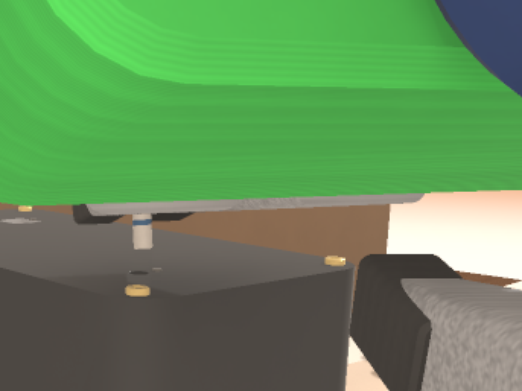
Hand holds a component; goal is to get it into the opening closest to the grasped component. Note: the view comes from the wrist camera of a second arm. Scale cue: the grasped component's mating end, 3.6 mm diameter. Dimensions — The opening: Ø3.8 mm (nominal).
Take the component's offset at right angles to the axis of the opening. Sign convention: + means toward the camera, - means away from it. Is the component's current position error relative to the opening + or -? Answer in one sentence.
The error is +.
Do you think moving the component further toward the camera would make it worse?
Yes
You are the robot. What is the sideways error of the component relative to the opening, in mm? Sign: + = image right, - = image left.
+0.7 mm
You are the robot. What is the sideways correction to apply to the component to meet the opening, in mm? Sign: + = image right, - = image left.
-0.7 mm
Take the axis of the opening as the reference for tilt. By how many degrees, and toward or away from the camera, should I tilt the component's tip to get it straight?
8 degrees, away from the camera.
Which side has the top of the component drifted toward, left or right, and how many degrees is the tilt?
Left, 5°
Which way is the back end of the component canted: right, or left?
It's canted left.
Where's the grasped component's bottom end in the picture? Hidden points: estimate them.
(143, 248)
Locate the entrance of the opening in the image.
(138, 272)
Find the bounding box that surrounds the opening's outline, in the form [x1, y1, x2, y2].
[128, 271, 148, 274]
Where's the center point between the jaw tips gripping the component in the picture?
(126, 198)
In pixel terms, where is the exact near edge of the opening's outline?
(138, 274)
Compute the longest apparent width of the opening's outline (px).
20 px
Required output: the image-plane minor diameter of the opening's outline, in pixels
4 px
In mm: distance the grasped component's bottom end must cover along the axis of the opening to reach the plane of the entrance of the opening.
5.3 mm
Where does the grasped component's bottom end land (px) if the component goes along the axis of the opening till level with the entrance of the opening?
(142, 276)
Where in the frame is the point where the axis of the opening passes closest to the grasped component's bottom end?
(139, 245)
